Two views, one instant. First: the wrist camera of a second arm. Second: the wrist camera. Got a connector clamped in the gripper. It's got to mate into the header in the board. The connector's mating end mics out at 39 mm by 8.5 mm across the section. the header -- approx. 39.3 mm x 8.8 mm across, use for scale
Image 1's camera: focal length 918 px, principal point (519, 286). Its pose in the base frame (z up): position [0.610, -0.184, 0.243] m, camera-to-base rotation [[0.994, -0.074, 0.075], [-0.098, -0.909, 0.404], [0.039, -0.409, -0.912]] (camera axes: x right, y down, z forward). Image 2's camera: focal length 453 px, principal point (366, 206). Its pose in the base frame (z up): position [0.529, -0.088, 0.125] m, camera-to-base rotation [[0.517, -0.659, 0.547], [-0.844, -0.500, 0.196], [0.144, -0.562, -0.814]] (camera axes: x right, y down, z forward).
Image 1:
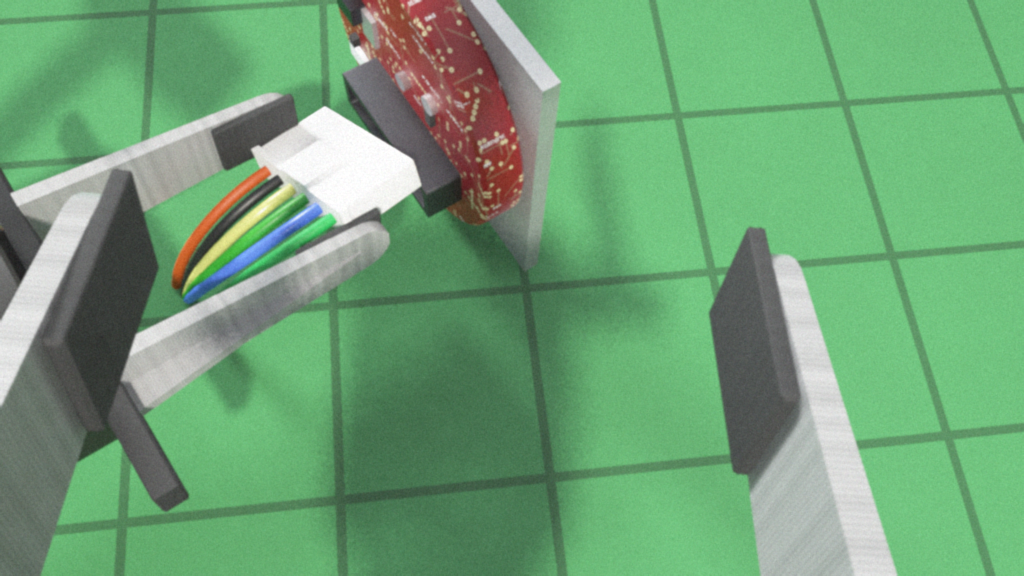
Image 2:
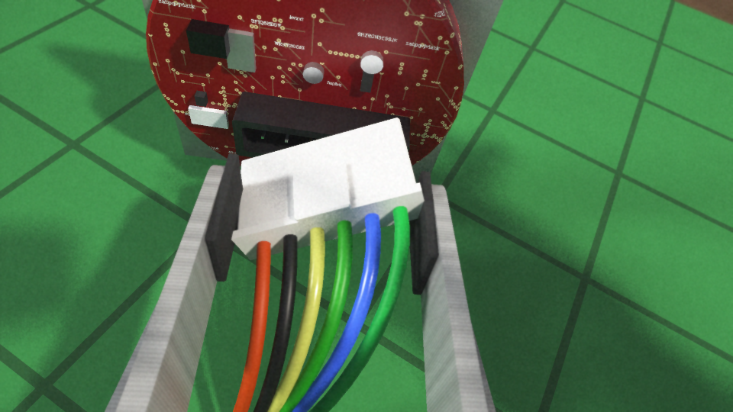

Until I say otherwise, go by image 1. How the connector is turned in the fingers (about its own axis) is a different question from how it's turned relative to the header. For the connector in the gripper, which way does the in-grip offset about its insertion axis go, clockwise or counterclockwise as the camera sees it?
counterclockwise

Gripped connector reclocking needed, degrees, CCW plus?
-21.1°

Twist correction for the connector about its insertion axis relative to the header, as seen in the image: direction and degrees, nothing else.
clockwise 22.5°

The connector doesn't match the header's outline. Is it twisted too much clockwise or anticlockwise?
anticlockwise

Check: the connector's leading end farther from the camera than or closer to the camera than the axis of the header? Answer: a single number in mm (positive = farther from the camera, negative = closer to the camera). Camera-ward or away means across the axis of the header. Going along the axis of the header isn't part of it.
-4.5

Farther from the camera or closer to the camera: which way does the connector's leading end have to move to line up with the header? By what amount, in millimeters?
farther, 4.5 mm

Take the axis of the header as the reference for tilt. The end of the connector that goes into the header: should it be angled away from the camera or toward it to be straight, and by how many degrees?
Toward the camera, 9.6°

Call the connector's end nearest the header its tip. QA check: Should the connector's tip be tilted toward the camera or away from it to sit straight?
The tip should be tilted 9.6° toward the camera.
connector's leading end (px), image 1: (371, 144)
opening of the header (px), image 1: (385, 145)
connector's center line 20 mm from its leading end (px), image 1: (308, 186)
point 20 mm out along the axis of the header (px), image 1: (317, 179)
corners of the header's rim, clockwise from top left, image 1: (346, 82), (422, 192), (424, 209), (350, 102)
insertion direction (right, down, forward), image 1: [0.84, -0.49, 0.25]
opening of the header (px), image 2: (320, 151)
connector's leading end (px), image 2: (323, 150)
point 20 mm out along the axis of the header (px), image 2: (309, 216)
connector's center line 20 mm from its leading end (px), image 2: (329, 216)
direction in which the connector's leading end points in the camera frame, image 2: [-0.12, -0.78, 0.62]
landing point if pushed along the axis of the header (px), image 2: (325, 139)
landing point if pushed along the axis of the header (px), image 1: (385, 137)
